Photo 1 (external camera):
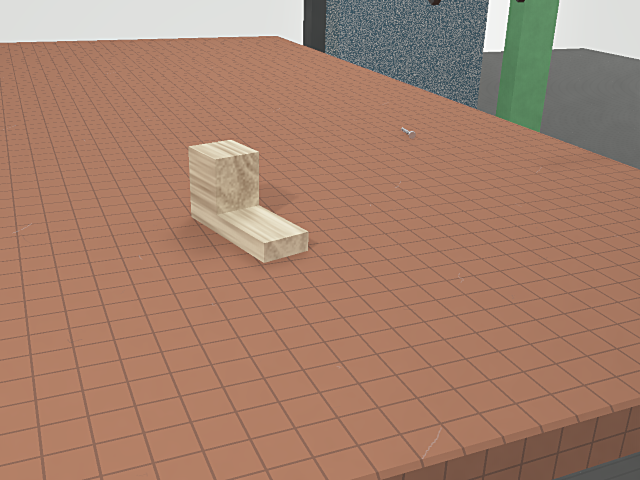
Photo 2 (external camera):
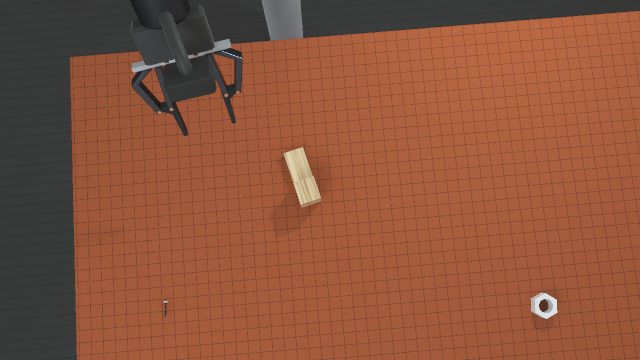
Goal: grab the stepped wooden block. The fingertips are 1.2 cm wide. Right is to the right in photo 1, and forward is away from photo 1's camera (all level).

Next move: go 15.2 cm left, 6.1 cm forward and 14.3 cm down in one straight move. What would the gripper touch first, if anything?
The stepped wooden block
